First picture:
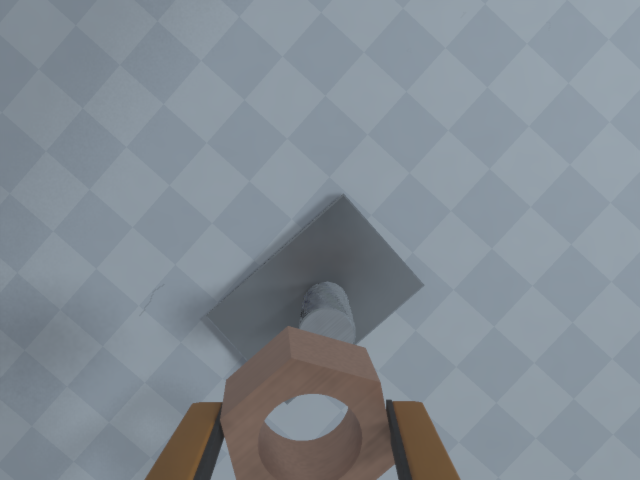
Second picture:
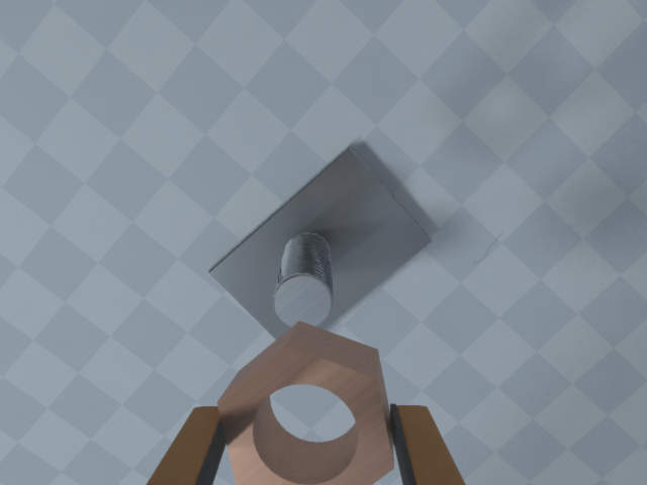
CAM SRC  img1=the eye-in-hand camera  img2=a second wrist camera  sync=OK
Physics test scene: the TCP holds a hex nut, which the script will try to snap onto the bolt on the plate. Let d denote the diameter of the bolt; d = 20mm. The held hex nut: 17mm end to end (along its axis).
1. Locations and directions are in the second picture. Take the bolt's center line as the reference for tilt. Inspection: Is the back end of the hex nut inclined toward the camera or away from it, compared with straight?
The back end is inclined 7° toward the camera.
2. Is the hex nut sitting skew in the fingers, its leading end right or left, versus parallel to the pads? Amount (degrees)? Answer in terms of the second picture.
right, 6 degrees
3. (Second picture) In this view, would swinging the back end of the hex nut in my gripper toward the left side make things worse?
Yes
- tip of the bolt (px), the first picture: [326, 336]
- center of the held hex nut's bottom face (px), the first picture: [304, 399]
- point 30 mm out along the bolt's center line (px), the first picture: [326, 364]
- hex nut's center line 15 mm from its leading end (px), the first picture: [309, 436]
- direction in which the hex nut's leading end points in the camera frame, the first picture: [-0.10, -0.21, 0.97]
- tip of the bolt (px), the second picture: [302, 302]
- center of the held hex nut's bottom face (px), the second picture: [315, 398]
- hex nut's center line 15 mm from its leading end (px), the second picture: [306, 430]
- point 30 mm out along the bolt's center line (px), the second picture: [298, 344]
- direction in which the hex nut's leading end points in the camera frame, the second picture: [0.10, -0.14, 0.99]
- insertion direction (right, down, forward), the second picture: [0.00, -0.27, 0.96]
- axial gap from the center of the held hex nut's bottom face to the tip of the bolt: 56.3 mm
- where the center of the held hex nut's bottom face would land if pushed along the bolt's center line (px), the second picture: [319, 303]
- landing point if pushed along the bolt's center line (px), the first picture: [310, 335]
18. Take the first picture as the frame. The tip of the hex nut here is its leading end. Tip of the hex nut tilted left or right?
Left
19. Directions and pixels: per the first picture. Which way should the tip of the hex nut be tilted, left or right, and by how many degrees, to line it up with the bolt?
Right, 6 degrees
